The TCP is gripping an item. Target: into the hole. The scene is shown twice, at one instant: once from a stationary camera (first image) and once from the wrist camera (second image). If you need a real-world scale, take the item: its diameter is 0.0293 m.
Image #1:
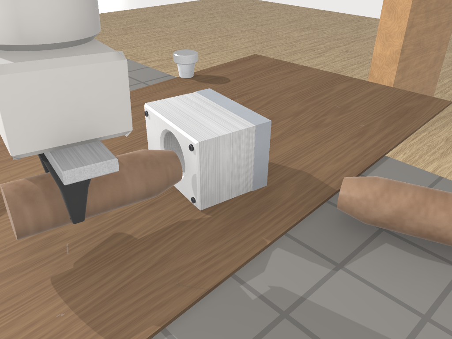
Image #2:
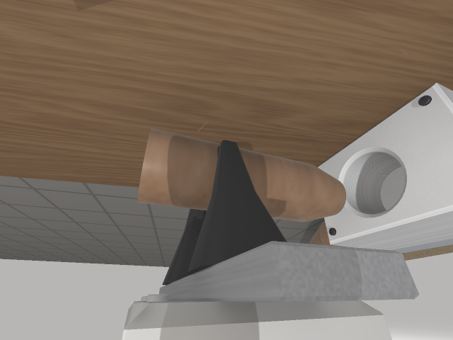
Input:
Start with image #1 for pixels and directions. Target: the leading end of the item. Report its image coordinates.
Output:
(174, 166)

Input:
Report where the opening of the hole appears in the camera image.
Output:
(172, 155)

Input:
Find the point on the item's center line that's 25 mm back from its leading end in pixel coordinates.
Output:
(136, 176)

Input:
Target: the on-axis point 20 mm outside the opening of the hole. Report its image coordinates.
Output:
(143, 163)

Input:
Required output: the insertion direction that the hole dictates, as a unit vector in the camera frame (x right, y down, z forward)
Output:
[0.83, -0.28, 0.48]

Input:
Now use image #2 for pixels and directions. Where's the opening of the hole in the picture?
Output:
(367, 181)

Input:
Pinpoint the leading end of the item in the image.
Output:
(330, 196)

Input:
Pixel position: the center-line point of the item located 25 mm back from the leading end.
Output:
(290, 190)

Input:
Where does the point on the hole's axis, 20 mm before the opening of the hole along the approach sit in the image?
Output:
(334, 173)

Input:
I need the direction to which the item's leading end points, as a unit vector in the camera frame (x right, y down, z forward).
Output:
[0.93, 0.17, 0.31]

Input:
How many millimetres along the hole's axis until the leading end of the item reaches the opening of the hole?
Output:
7.1 mm

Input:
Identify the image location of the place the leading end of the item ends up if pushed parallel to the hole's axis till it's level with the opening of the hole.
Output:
(340, 199)

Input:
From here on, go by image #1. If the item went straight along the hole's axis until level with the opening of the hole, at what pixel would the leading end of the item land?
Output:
(184, 162)

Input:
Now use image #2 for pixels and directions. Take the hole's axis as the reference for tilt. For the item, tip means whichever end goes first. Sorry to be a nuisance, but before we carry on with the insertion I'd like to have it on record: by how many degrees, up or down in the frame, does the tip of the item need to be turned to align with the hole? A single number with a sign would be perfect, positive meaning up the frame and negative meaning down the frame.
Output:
-1.8°

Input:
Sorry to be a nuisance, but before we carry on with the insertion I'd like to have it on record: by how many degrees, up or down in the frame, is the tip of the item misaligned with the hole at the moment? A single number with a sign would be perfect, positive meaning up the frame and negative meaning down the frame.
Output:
+1.8°

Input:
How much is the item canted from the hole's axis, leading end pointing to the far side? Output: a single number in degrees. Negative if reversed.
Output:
1.1

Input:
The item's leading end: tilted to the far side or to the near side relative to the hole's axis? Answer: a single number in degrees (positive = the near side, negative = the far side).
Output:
-1.1

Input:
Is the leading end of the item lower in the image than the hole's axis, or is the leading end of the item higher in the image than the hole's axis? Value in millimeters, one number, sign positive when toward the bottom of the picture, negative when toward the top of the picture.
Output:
11.7

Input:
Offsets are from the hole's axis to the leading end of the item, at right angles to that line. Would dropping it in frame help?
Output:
No

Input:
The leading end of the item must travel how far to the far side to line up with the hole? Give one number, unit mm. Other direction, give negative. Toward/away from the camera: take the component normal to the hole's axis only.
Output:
-12.5

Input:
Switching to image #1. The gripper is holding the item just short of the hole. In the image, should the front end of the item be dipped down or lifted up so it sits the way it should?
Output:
up

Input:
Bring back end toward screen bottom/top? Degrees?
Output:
Toward screen bottom, 1.7°
